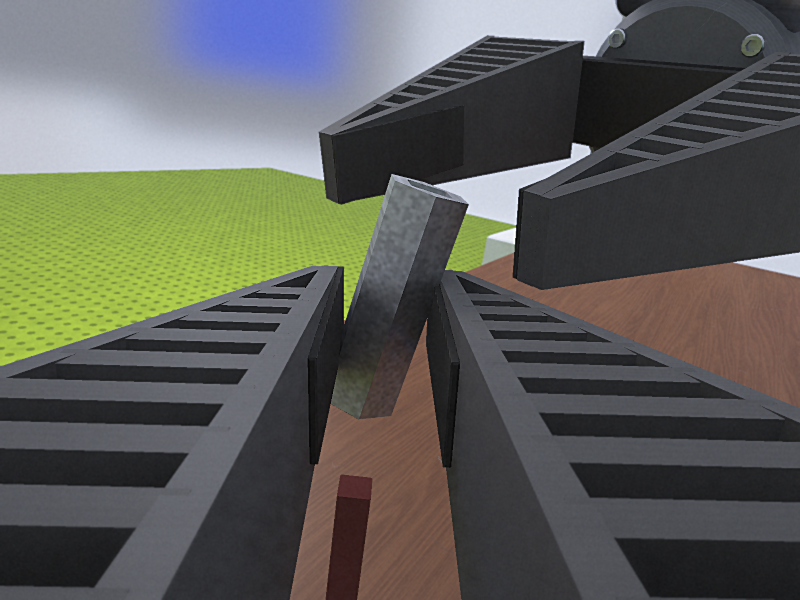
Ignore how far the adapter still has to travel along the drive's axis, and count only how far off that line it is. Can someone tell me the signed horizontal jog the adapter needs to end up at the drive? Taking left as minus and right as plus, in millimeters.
+1.5 mm

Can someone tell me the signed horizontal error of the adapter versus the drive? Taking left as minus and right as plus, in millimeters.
-1.5 mm

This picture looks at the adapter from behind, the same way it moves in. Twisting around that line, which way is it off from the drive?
Counterclockwise.

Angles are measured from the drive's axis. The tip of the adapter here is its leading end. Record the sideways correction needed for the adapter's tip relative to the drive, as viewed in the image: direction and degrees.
Right, 11°
